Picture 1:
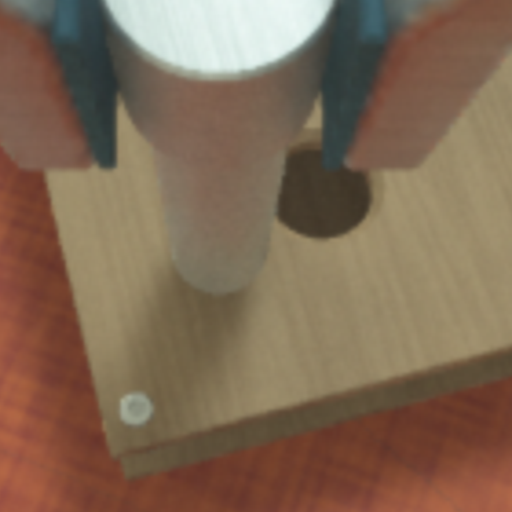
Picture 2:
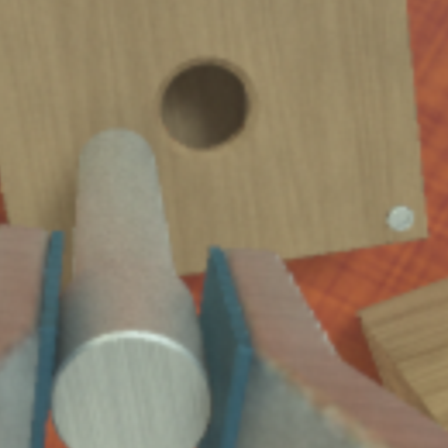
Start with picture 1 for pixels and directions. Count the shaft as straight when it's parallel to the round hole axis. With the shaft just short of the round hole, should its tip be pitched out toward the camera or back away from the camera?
Out toward the camera
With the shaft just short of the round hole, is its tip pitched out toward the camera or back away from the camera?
Back away from the camera
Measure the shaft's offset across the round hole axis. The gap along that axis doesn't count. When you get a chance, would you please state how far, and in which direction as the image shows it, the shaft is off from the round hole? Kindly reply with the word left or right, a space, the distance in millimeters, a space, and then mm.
left 14.9 mm
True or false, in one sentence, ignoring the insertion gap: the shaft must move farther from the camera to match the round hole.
True, it must move farther from the camera.
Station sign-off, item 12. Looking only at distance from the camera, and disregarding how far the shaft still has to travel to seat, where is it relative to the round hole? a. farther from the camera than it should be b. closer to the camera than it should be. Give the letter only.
b
